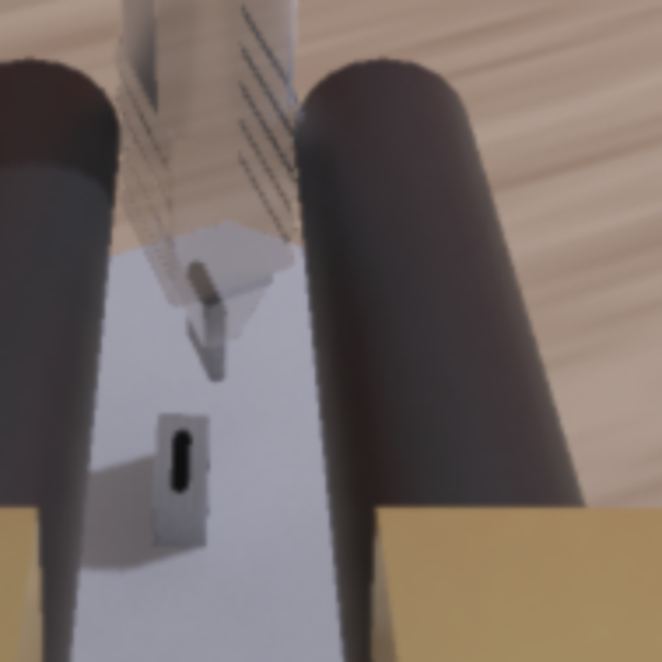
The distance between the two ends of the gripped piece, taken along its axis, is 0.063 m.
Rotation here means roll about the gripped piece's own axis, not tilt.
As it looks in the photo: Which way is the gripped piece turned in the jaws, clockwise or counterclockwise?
Counterclockwise
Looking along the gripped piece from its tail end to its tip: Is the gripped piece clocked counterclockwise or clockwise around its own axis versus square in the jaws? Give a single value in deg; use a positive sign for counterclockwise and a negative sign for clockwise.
23
